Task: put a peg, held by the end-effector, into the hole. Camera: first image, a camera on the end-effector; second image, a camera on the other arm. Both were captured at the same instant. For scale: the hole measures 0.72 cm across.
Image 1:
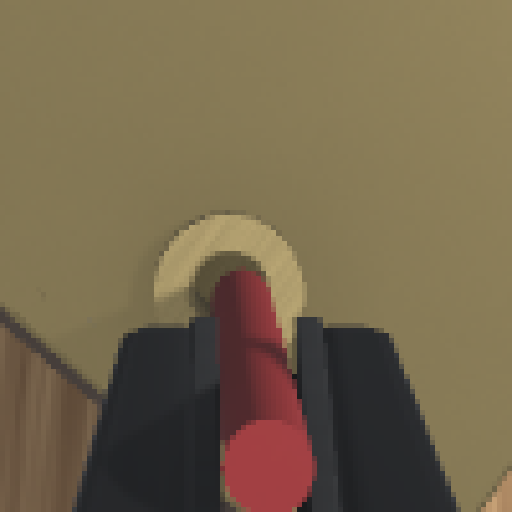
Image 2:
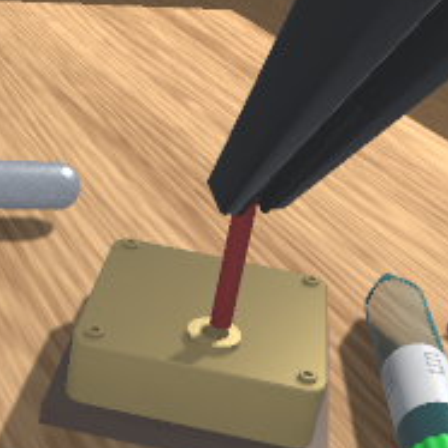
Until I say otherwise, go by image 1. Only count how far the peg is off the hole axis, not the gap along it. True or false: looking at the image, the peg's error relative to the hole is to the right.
True
